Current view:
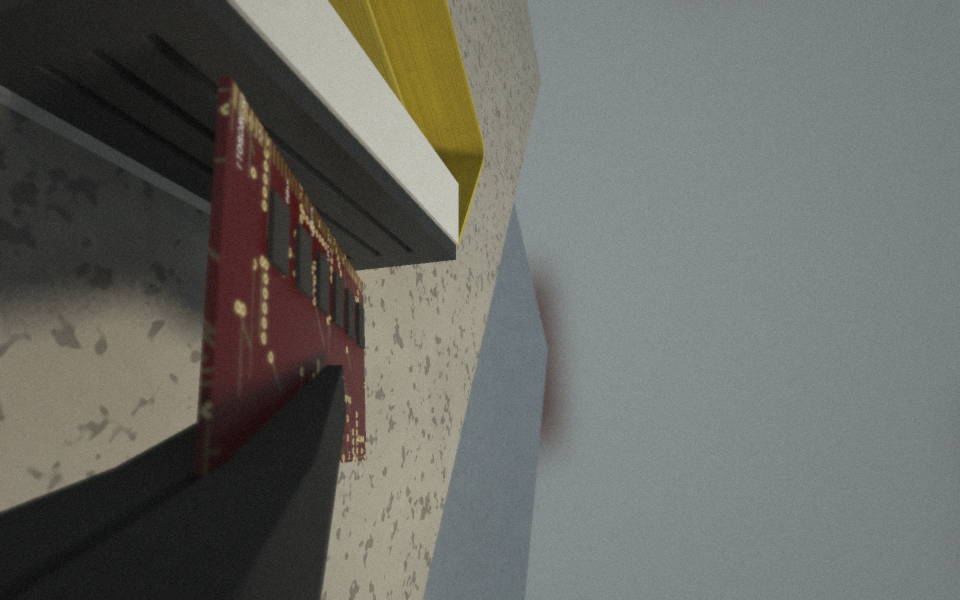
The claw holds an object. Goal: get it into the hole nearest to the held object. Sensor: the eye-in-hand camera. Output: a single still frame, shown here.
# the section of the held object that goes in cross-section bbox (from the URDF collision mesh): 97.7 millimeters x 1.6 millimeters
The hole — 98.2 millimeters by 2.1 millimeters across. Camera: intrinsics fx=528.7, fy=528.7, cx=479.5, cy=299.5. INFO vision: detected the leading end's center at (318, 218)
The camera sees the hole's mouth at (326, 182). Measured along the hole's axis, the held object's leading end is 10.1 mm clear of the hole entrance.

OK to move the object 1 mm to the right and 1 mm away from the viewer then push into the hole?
Not yet. Swing the object's tail end 4° to the left, pivoting on its leading end. Twist it 18° anticlockwise, as seen from its tail end. Then make that move, and push it straight in.
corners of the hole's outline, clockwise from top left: (155, 47), (166, 44), (410, 249), (404, 250)
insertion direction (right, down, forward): [0.00, -0.96, 0.27]
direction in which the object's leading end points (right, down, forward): [-0.08, -0.96, 0.27]
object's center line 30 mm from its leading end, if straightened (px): (308, 345)
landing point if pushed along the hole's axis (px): (321, 179)
